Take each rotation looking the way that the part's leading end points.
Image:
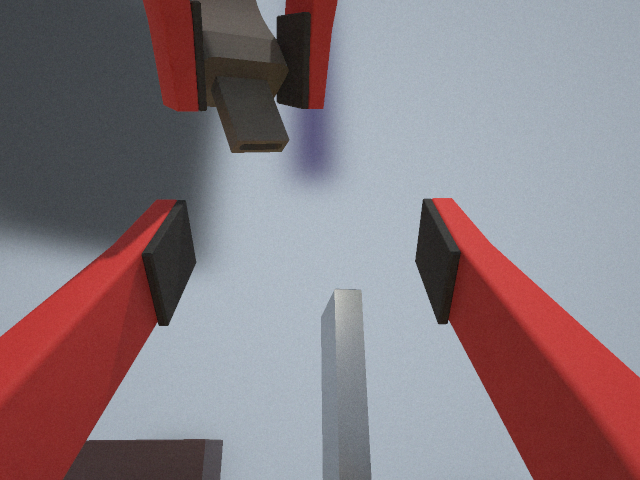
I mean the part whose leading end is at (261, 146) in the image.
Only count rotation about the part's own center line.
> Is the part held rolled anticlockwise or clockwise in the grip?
anticlockwise
